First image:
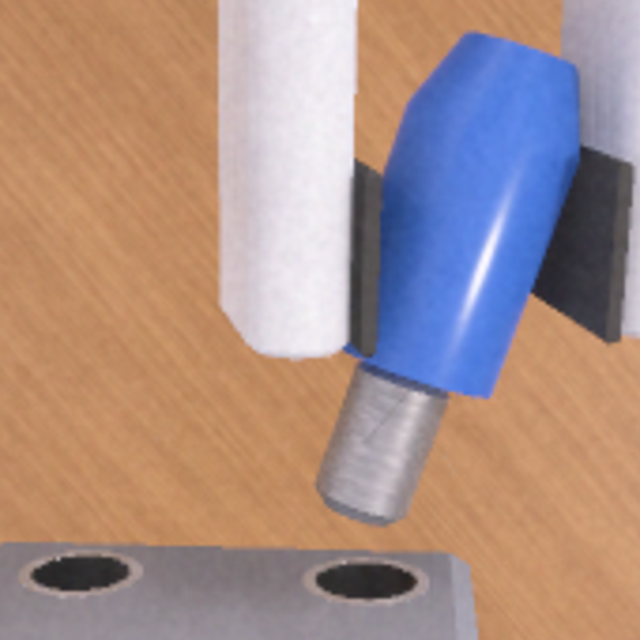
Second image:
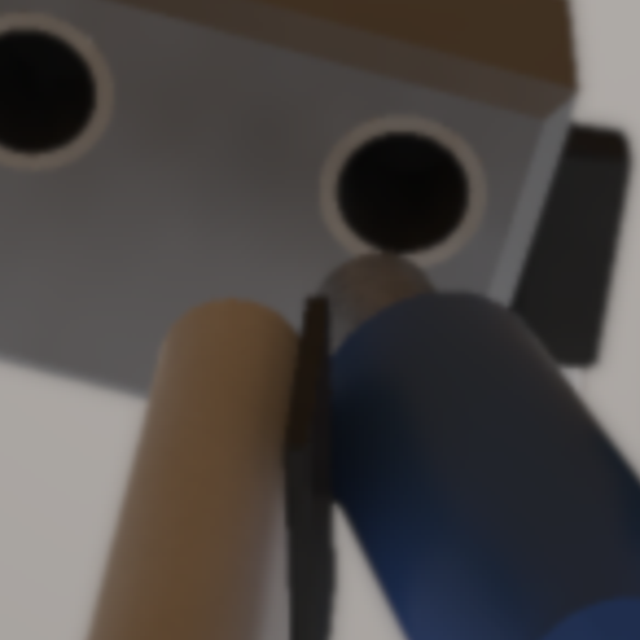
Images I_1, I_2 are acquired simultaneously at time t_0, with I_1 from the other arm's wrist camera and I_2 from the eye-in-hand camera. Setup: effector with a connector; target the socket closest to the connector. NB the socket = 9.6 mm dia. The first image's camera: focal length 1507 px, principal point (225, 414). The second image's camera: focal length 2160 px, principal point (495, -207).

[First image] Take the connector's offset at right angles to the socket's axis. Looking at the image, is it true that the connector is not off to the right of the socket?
Yes

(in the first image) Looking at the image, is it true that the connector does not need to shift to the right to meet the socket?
No

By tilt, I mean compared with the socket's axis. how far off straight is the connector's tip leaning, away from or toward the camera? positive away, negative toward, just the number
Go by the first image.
-5.8°

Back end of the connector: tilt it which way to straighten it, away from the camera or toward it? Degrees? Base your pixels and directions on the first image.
Toward the camera, 5.8°

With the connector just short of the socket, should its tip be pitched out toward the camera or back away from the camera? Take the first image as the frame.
Back away from the camera

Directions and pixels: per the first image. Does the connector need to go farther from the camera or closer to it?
Farther from the camera, by 4.6 mm.

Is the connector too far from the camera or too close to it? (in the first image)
Too close to the camera, by 4.6 mm.

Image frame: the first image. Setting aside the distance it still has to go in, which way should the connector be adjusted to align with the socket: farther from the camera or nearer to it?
Farther

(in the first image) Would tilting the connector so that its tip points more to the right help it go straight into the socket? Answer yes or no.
yes

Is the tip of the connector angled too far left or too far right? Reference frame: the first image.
Too far left

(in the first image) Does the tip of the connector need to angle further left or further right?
Further right
